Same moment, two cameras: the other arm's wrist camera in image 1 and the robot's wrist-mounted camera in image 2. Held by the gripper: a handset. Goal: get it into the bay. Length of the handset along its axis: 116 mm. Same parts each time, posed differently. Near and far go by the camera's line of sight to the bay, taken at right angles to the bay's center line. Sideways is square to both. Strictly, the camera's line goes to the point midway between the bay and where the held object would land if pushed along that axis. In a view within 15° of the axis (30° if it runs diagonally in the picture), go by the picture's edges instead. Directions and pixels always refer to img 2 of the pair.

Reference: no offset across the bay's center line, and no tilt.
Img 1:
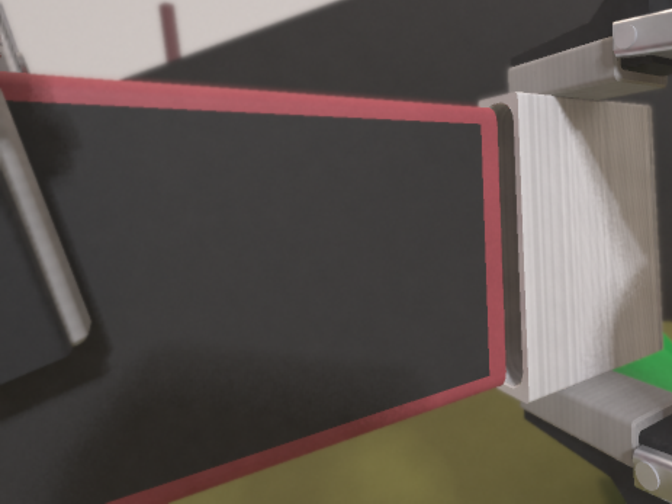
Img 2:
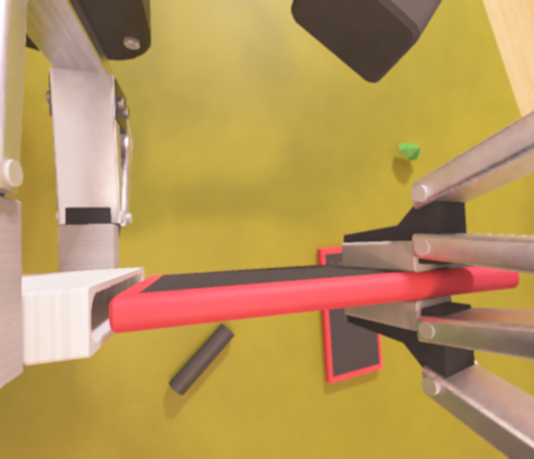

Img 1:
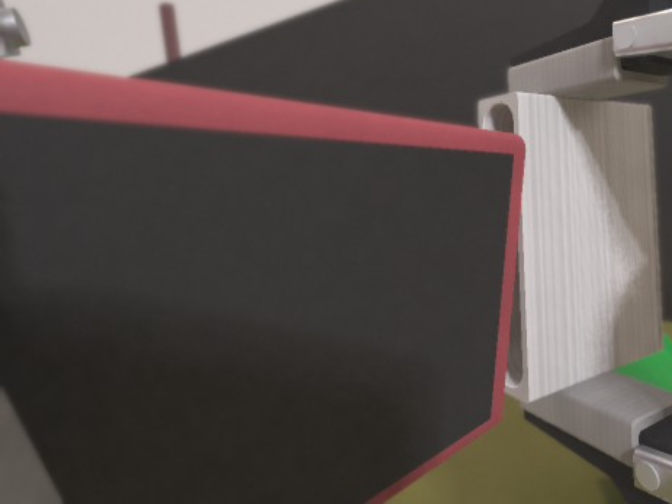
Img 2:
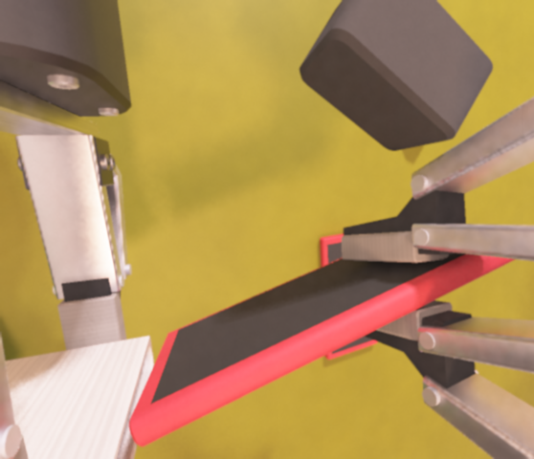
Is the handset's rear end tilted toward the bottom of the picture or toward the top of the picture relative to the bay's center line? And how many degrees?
13° up

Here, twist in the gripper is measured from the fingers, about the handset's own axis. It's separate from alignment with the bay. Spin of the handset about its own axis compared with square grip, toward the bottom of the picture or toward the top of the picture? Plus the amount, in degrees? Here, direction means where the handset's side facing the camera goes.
7° down

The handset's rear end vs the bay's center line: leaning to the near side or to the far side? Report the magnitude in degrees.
11° to the near side

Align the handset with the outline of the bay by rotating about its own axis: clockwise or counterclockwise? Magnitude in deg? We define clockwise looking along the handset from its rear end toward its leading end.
7° counterclockwise
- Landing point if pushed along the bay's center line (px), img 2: (138, 380)
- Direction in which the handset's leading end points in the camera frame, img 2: [-0.91, 0.36, -0.21]
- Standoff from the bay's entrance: 5.2 mm
